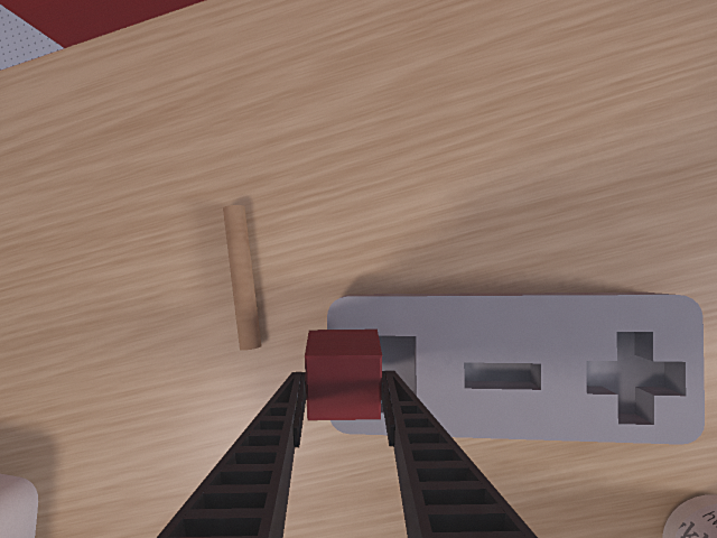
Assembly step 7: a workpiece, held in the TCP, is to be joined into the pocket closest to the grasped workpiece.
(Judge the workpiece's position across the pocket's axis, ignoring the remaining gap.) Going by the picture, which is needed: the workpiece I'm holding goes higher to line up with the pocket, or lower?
lower

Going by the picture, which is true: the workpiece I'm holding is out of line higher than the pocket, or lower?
higher

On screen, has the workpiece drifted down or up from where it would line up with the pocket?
Up

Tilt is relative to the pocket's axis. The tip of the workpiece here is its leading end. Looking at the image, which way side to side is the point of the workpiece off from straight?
Left

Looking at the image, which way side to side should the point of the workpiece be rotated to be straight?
Right

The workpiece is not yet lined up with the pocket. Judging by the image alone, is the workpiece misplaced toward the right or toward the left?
Toward the left

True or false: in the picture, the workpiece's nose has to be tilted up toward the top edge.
False
